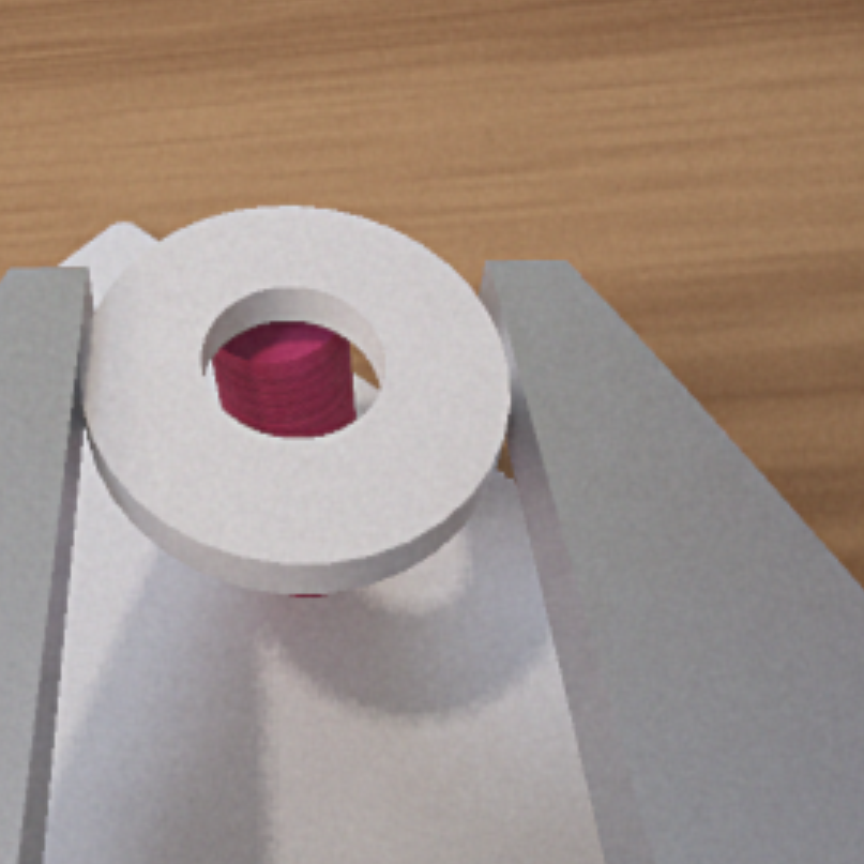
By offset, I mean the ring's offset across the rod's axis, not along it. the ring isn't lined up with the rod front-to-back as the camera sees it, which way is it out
forward, toward the camera
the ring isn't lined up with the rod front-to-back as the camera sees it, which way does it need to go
back, away from the camera
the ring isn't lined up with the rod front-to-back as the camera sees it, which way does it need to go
back, away from the camera
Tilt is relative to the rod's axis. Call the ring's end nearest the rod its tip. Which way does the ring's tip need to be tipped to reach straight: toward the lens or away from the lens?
Toward the lens, by 2°.
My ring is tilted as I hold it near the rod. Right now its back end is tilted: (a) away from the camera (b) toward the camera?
b
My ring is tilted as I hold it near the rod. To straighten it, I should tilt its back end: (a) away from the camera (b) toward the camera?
a
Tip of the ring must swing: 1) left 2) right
2
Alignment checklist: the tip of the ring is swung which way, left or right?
left
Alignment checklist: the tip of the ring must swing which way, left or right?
right
